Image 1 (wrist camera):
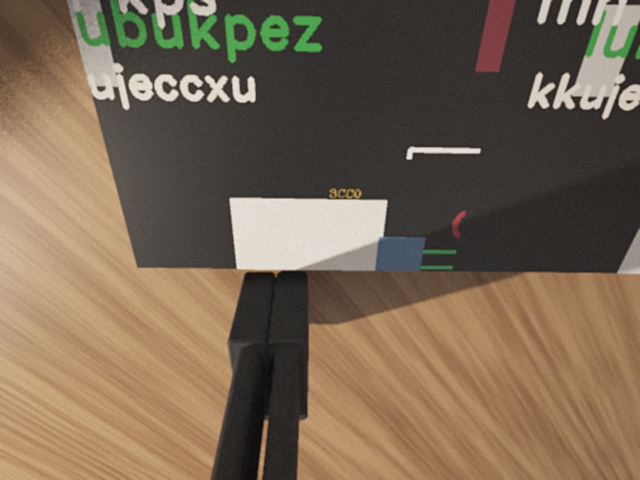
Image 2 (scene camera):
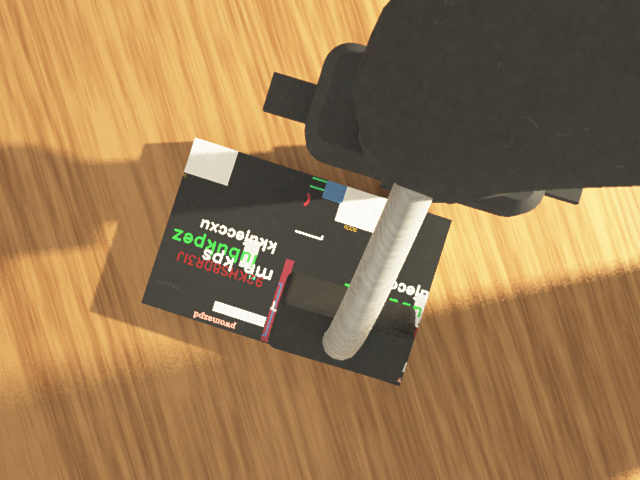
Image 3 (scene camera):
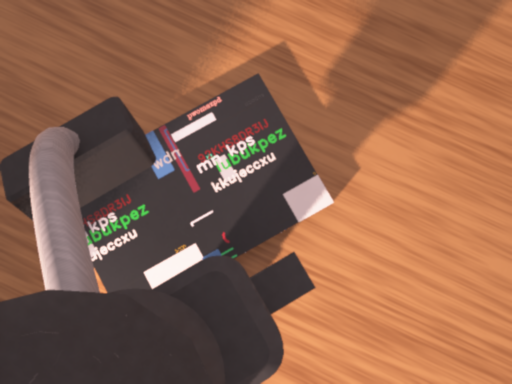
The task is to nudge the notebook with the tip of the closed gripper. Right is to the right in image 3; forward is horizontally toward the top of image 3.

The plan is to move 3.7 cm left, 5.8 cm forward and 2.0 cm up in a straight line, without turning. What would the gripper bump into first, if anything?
The notebook
